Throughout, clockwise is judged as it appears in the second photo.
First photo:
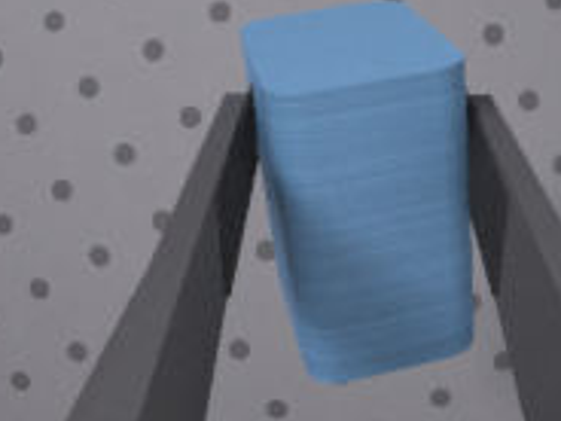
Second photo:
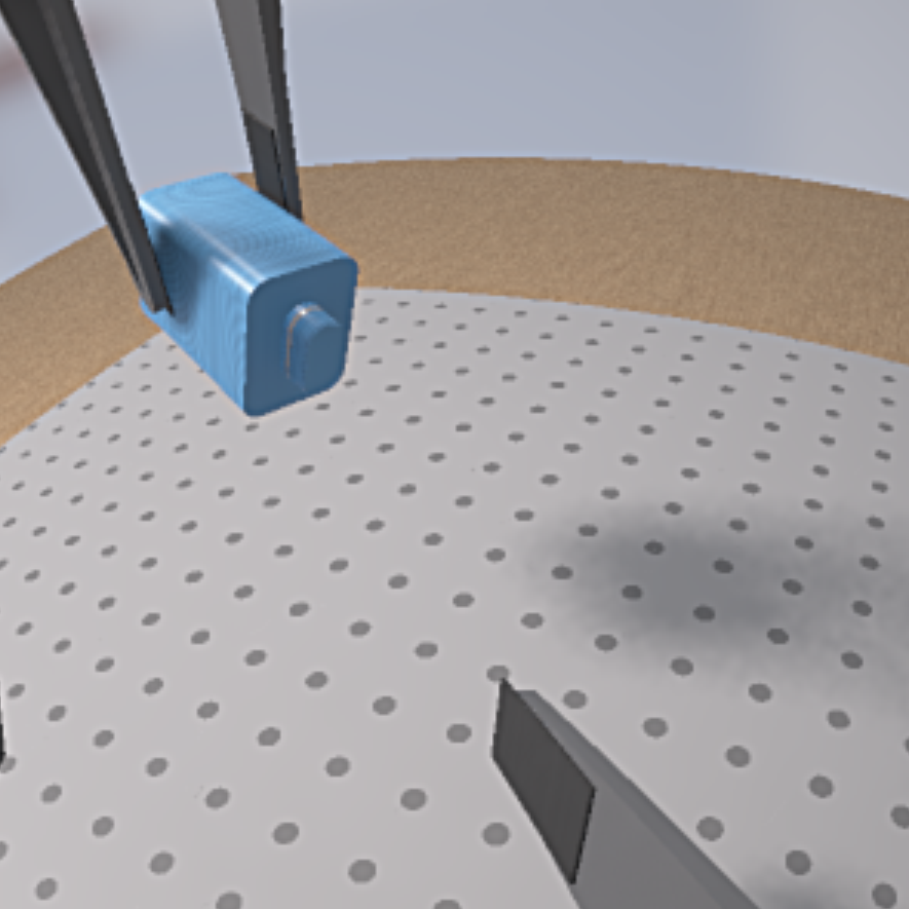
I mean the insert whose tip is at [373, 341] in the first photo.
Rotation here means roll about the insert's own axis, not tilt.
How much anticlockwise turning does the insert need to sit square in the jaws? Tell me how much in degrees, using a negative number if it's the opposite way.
13
